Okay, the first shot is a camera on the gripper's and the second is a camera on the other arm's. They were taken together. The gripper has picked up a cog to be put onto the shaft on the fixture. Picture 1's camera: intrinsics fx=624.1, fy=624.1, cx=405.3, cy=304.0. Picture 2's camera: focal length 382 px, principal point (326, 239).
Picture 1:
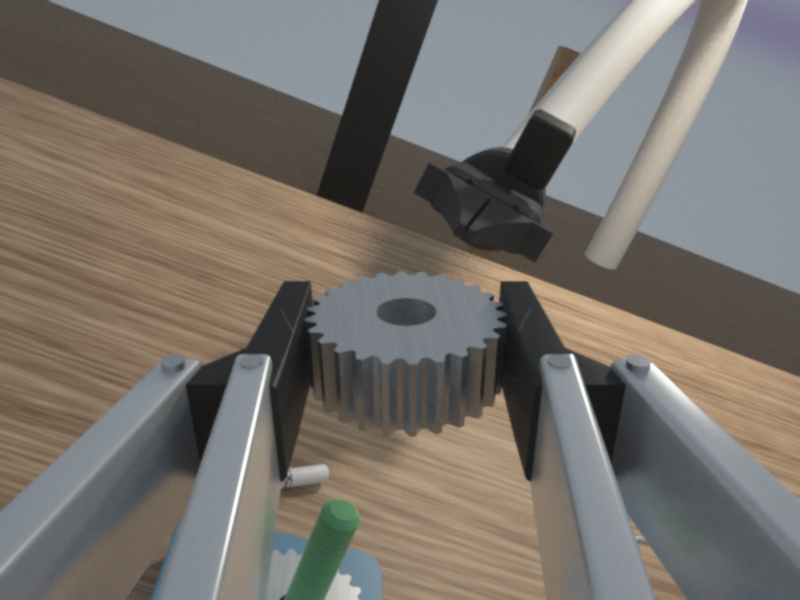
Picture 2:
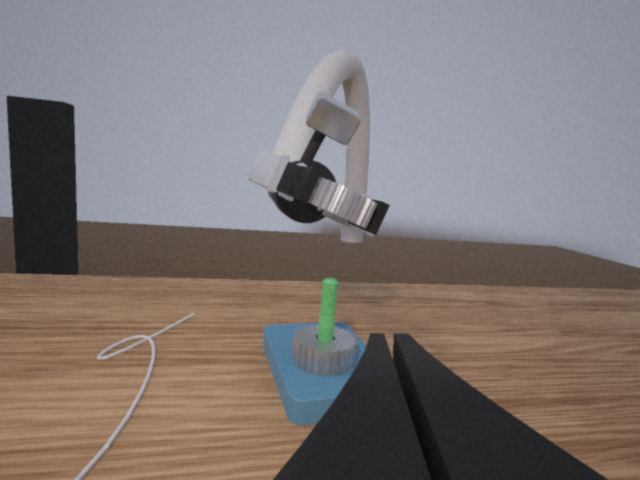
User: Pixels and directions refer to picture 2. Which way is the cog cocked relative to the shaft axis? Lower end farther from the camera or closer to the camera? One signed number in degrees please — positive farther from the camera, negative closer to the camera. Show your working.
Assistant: If it were straight, the cog would be seen about 84° from end-on
It's seen about 91° from end-on
Its tail end leans 91 - 84 = 7° farther from the camera, so its lower end points closer to the camera
So: -7

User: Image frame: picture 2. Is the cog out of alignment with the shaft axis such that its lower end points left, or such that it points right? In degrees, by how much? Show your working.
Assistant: Lower end at (335, 214)
10 mm back along its center line: (340, 201)
If it were straight, that would be at (336, 200)
The difference has a component of 4.6 px right
At about 1.4 px/mm, that's 4.6 / 1.4 = 3.3 mm
Its tail end leans asin(3.3 / 10) = 19° that way, so its lower end points left
So: left, 19 deg

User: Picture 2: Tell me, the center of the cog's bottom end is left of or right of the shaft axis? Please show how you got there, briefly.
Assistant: Lower end at (335, 214), shaft at (330, 279)
Gap along the axis ≈ 48.5 mm
Pushed straight on, it lands at (329, 279)
Its miss has a component of 1.6 px left
Scale that way ≈ 1.35 px/mm
Offset = 1.6 / 1.35 = 1.2 mm
So: left
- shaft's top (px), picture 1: (343, 509)
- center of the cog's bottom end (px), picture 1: (406, 376)
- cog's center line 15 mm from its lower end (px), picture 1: (406, 325)
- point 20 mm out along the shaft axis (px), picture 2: (333, 253)
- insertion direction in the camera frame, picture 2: [-0.09, 0.98, 0.17]
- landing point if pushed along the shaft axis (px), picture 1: (347, 510)

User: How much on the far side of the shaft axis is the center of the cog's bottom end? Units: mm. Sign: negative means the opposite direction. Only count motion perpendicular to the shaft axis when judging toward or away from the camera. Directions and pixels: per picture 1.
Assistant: 0.5
